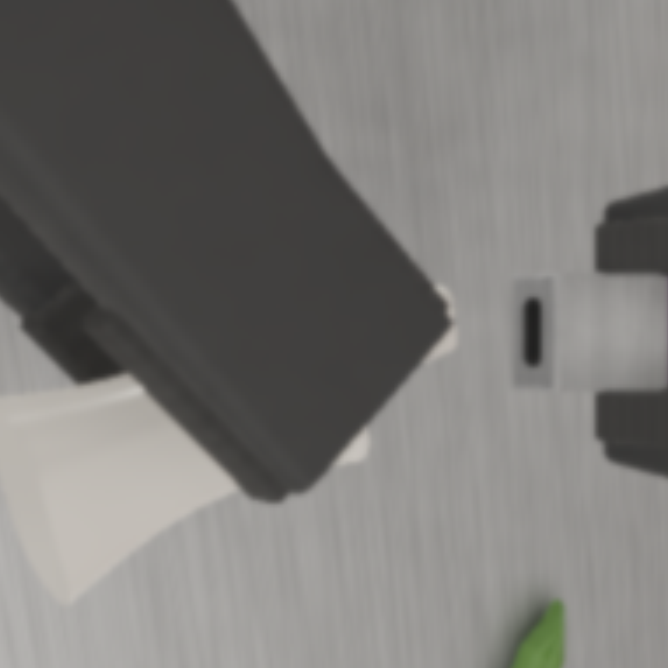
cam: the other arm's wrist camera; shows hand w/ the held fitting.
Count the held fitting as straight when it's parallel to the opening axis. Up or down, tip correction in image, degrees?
Down 21°
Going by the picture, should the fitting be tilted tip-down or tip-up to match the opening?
tip-down
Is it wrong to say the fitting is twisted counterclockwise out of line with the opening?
Yes
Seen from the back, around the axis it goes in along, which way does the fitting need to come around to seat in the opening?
Counterclockwise
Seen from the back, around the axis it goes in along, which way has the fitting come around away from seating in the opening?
Clockwise
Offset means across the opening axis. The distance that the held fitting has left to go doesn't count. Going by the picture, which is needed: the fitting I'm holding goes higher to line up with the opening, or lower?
lower
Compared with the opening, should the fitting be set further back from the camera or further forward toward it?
Further back
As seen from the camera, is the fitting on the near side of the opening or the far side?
near
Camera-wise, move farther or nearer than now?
Farther
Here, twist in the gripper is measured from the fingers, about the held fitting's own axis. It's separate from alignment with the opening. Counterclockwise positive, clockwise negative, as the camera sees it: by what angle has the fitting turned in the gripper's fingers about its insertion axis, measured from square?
-22°
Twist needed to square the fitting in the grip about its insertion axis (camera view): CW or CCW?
CCW
